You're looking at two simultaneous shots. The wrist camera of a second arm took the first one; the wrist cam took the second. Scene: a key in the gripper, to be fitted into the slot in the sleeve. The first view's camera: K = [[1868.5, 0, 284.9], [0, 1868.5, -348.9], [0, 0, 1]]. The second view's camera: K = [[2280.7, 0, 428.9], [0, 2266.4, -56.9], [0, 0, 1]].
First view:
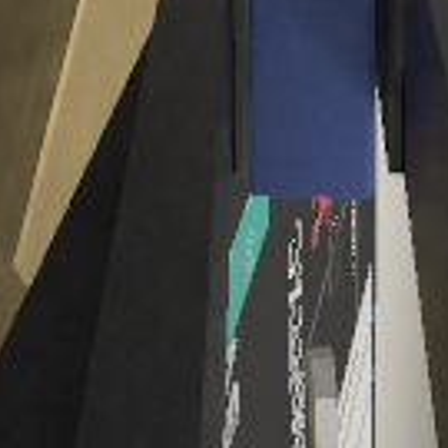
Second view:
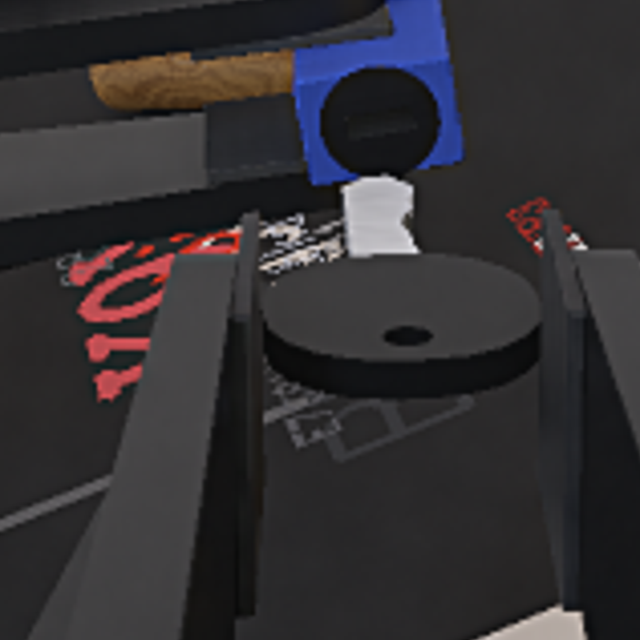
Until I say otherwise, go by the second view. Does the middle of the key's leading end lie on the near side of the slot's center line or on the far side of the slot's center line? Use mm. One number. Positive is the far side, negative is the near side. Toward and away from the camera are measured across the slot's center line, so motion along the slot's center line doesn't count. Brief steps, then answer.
The second view: leading end at (376, 187), slot at (379, 122)
The first view: leading end at (321, 352), slot at (312, 161)
Let g be the gap along the axis, d the offset away from the second view's camera, and s the offset to the right in the second view
s ≈ -0.8 mm
In the second view it looks 6.2 mm out along the axis: 0.34 g + 0.94 d = 6.2
In the first view it looks 19.0 mm out along the axis: 0.9 g + 0.03 d - 0.43 s = 19.0
Solving: g = 20.8 mm, d = -0.9 mm
Answer: -0.9
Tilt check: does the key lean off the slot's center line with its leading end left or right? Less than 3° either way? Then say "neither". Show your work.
Leading end at (376, 187)
30 mm back along its center line: (398, 306)
If it were straight, that would be at (384, 319)
The difference has a component of 15.0 px right
At about 12.02 px/mm, that's 15.0 / 12.02 = 1.2 mm
Its rear end leans asin(1.2 / 30) = 2° that way, so its leading end points left
Answer: neither
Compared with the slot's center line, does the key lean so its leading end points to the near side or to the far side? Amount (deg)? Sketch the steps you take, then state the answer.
If it were straight, the key would be seen about 21° from end-on
It's seen about 20° from end-on
Its rear end leans 21 - 20 = 1° to the near side, so its leading end points to the far side
Answer: 1° to the far side
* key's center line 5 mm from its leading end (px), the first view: (322, 395)
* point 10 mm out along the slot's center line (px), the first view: (312, 252)
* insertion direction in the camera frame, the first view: [0.00, -0.98, -0.18]
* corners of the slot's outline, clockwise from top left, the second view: (344, 116), (411, 105), (415, 128), (348, 139)
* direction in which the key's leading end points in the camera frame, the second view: [-0.08, -0.23, 0.97]
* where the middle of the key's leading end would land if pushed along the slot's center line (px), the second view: (371, 115)
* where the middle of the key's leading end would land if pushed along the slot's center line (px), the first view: (322, 164)
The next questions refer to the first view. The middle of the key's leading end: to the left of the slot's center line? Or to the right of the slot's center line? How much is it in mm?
1.0 mm right
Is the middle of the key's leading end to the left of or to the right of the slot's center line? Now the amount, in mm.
1.0 mm right
